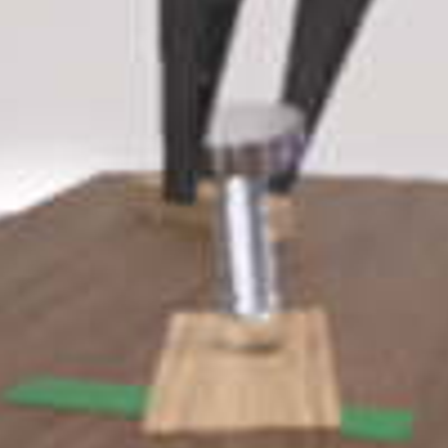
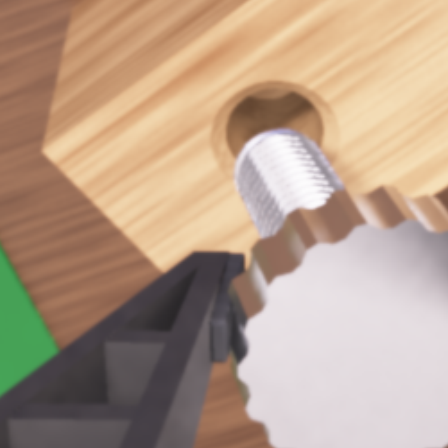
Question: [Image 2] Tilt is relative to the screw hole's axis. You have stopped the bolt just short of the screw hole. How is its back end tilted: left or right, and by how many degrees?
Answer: Right, 10.6°
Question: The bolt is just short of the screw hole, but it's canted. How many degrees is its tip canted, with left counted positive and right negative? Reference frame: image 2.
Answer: +10.6°
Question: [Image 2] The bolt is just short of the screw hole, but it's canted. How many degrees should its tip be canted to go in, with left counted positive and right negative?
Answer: -10.6°
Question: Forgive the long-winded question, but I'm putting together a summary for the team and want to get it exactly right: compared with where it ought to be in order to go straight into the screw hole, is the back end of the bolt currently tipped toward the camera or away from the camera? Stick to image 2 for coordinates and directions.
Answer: Toward
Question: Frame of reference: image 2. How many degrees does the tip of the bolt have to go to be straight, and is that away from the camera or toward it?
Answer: 4.1°, toward the camera
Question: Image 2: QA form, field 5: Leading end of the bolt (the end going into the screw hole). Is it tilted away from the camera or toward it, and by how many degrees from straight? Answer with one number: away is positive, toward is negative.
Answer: 4.1°
